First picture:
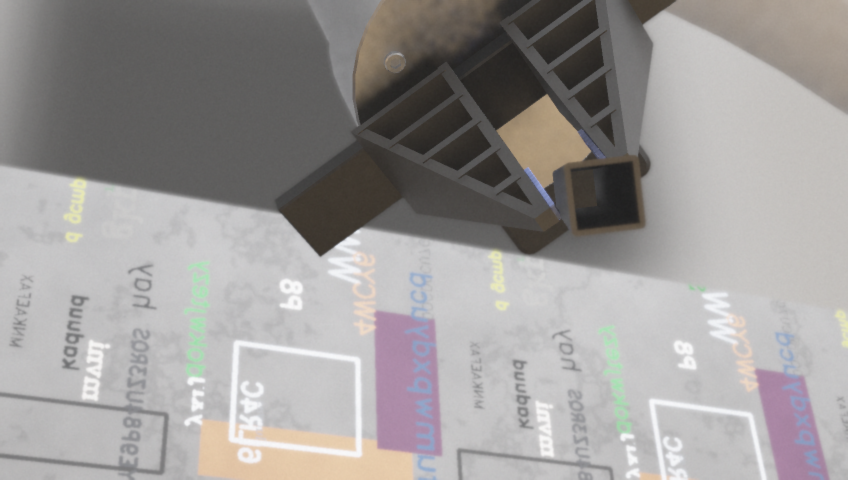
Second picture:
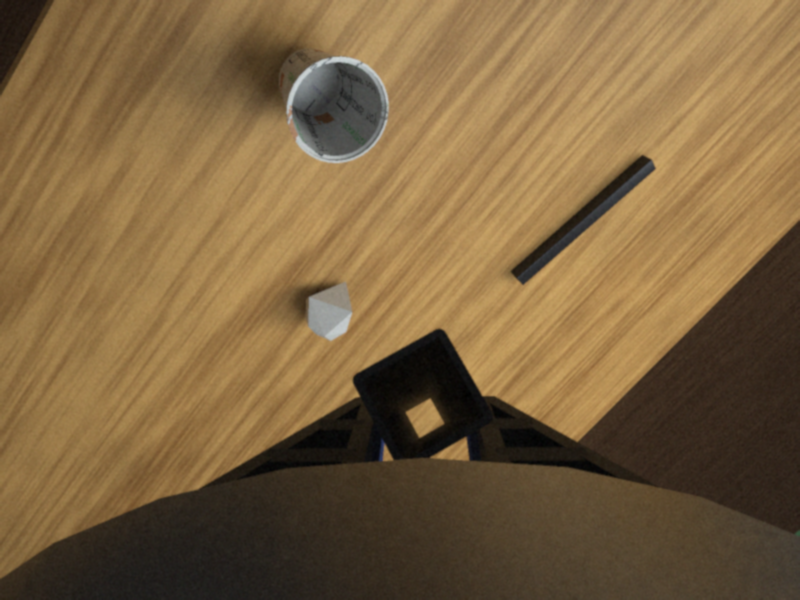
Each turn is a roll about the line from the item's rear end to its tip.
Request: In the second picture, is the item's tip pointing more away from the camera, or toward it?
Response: Away
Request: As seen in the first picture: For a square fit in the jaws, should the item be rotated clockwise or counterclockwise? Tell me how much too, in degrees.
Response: Counterclockwise, 29°
